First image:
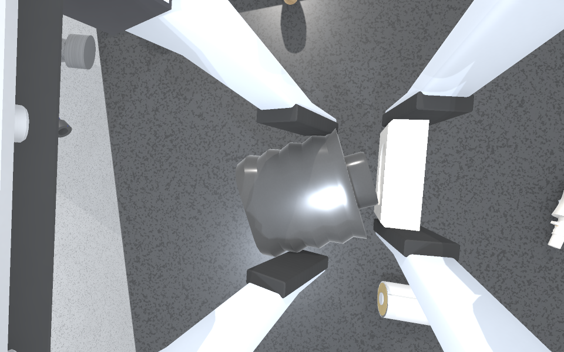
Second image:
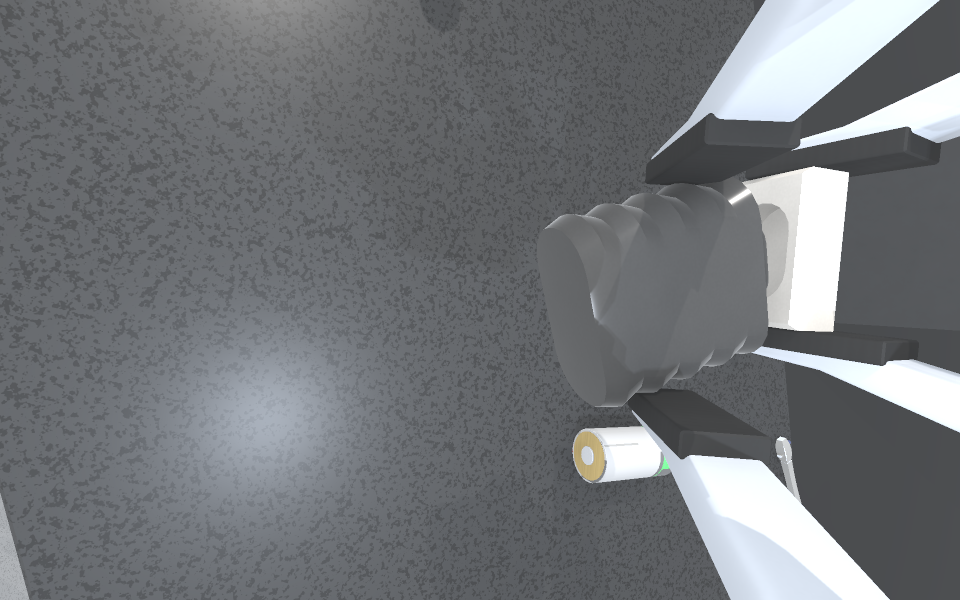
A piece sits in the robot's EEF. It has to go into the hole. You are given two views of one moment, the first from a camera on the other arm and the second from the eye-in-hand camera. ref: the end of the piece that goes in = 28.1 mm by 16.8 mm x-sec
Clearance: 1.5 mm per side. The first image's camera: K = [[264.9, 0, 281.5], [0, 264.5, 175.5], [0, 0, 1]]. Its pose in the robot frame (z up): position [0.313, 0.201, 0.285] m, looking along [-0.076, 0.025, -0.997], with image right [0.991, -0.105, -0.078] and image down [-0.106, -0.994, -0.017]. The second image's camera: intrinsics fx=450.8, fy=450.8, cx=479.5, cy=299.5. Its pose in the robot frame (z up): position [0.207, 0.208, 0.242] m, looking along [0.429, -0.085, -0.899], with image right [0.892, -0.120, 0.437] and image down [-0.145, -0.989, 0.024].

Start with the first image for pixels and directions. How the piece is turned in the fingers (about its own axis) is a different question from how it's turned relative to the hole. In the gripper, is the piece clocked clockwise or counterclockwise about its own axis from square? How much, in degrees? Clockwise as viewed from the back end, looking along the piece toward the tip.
clockwise, 7°
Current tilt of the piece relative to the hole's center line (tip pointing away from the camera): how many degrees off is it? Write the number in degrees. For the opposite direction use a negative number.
-1
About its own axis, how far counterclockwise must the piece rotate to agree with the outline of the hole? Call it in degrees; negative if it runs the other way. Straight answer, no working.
7
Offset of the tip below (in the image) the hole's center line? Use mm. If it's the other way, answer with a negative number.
2.3
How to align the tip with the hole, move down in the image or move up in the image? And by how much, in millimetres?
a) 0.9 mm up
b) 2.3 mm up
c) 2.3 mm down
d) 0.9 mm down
b
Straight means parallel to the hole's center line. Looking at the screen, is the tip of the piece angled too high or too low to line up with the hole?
Too high
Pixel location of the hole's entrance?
[381, 173]
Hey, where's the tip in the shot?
[370, 177]
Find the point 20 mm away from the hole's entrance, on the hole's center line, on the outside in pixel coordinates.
[339, 171]
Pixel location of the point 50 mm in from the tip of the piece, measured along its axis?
[278, 201]
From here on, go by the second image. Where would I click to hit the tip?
[745, 258]
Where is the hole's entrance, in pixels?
[758, 252]
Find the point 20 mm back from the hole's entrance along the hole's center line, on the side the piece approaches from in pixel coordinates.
[707, 247]
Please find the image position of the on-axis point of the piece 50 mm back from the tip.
[611, 304]
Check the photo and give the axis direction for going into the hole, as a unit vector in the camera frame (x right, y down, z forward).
[0.96, 0.04, 0.28]
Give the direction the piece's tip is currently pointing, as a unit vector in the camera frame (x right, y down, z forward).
[0.93, -0.29, 0.24]
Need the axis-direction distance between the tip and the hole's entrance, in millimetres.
4.6 mm
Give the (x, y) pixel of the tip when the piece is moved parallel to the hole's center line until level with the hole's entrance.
[756, 259]
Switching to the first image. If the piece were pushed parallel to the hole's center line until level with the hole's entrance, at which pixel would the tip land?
[380, 178]
